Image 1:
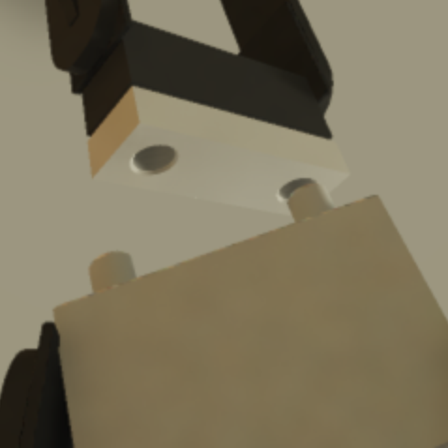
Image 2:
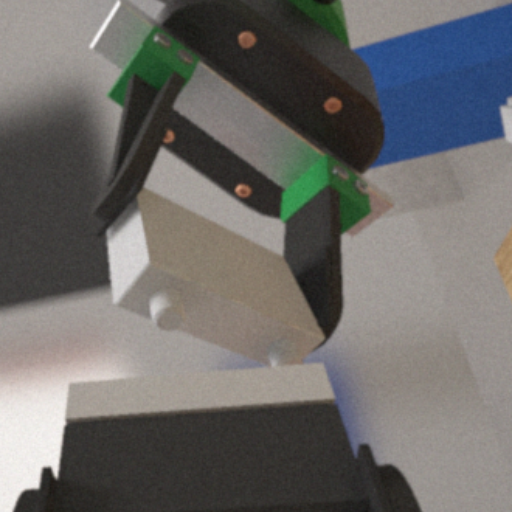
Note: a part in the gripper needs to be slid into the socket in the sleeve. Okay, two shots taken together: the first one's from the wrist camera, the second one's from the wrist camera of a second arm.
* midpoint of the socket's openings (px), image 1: [230, 176]
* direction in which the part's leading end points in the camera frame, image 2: [0.11, 0.52, -0.85]
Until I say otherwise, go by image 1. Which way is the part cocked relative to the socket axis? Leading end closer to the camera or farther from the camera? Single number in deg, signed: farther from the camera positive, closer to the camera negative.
-4
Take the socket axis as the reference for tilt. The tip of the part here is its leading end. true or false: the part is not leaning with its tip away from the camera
true
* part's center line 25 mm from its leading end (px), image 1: [275, 416]
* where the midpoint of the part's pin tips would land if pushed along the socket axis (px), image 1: [193, 165]
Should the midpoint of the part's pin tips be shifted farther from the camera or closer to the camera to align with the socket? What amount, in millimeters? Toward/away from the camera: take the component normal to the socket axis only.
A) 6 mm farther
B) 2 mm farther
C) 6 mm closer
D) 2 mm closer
A
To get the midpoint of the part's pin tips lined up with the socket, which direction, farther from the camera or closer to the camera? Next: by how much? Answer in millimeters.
farther, 6 mm
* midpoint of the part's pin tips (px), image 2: [232, 346]
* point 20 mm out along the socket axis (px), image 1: [267, 297]
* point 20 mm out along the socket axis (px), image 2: [188, 315]
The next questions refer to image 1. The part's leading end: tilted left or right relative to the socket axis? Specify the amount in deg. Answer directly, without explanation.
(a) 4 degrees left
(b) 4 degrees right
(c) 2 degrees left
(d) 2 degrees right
a
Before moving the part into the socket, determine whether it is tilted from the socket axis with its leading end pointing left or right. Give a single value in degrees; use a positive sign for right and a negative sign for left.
-4
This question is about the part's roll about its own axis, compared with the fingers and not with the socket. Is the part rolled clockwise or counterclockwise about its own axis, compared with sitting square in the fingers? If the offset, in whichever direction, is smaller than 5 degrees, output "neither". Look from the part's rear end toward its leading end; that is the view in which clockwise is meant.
neither
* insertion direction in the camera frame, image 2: [0.00, 0.54, -0.84]
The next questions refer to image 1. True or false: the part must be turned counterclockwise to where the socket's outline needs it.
False
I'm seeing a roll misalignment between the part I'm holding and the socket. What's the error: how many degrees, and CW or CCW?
40° CCW
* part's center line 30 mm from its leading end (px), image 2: [201, 250]
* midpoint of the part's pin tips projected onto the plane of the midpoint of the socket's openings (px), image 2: [241, 392]
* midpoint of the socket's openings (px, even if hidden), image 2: [196, 398]
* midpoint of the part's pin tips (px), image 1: [209, 225]
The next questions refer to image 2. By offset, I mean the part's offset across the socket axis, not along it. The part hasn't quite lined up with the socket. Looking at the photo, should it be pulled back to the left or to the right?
It should be pulled back to the left.
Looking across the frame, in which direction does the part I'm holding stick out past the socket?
To the right.
